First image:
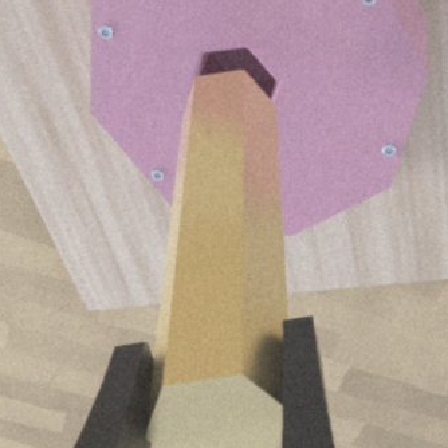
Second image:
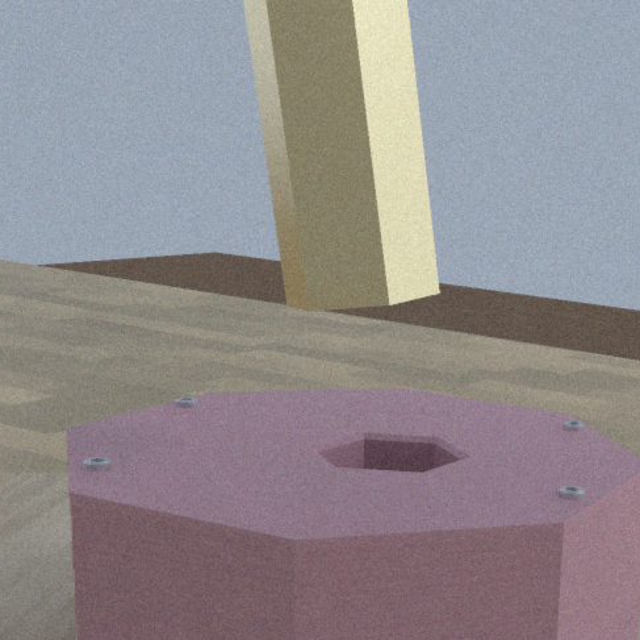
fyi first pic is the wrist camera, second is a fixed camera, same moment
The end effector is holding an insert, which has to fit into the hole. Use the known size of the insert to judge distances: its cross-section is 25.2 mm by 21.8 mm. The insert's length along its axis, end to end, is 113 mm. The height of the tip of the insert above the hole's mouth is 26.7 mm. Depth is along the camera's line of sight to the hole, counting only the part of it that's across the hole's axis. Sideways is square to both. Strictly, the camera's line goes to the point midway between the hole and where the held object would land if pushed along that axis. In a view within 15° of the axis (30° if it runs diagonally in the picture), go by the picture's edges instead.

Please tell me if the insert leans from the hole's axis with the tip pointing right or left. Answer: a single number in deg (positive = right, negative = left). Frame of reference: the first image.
-7.2
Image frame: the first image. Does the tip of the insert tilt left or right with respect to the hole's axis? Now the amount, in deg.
left, 7.2°
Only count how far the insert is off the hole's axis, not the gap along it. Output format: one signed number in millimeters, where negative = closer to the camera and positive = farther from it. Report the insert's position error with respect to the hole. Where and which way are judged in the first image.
-6.9
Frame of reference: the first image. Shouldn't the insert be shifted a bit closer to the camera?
No
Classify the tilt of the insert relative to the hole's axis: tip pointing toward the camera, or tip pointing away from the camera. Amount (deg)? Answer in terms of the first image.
away, 4.1°
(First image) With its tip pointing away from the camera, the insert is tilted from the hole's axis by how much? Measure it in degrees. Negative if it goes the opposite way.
+4.1
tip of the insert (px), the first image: (229, 113)
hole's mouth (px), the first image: (234, 89)
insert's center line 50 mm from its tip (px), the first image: (225, 216)
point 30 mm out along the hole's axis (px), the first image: (217, 140)
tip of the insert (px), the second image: (363, 299)
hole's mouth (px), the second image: (390, 451)
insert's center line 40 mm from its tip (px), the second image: (330, 40)
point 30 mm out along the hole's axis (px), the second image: (394, 276)
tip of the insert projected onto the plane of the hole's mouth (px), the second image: (360, 457)
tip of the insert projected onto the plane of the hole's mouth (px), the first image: (244, 69)
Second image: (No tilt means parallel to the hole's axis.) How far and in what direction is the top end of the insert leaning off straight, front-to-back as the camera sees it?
1.6° away from the camera
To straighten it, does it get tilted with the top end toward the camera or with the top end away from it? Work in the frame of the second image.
Top toward
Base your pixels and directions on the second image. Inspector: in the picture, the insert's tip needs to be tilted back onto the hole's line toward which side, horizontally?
Left
